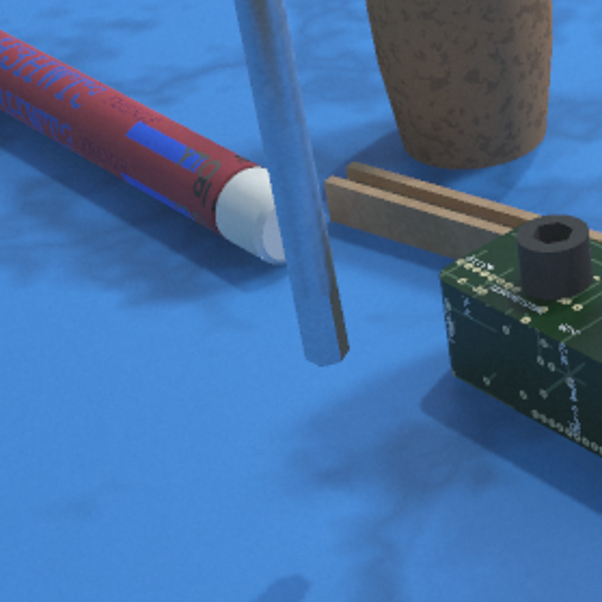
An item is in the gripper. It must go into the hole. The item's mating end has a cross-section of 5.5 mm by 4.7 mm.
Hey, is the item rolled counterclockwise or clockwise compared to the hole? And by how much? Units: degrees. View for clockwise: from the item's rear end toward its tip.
0 degrees
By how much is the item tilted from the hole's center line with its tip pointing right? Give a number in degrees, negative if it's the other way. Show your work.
Tip at (328, 356)
30 mm back along its center line: (285, 139)
If it were straight, that would be at (293, 142)
The difference has a component of 7.8 px left
At about 8.76 px/mm, that's 7.8 / 8.76 = 0.9 mm
Its rear end leans asin(0.9 / 30) = 2° that way, so its tip points right
So: 2
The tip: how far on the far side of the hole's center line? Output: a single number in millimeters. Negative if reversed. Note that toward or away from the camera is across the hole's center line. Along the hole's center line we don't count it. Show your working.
Tip at (328, 356), hole at (552, 233)
Gap along the axis ≈ 1.4 mm
Pushed straight in, it lands at (329, 365)
Its miss has a component of 102.1 px toward the camera
Scale that way ≈ 4.14 px/mm
Offset = 102.1 / 4.14 = 24.7 mm
So: -24.7
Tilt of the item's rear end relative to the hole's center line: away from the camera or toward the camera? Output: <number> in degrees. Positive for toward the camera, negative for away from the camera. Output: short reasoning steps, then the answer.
If it were straight, the item would be seen about 57° from end-on
It's seen about 59° from end-on
Its rear end leans 59 - 57 = 2° away from the camera, so its tip points toward the camera
So: -2
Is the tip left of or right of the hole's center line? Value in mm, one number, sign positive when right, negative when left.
-30.4
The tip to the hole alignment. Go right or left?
Right
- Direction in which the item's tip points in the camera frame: [0.08, 0.89, 0.45]
